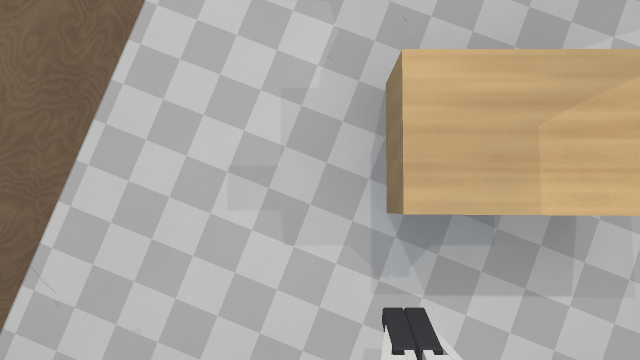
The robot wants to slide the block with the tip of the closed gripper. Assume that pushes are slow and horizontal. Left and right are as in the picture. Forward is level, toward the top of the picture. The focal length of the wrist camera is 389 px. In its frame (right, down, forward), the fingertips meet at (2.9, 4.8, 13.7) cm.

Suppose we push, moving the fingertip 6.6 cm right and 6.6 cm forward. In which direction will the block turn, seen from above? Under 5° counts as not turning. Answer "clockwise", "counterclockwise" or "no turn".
counterclockwise
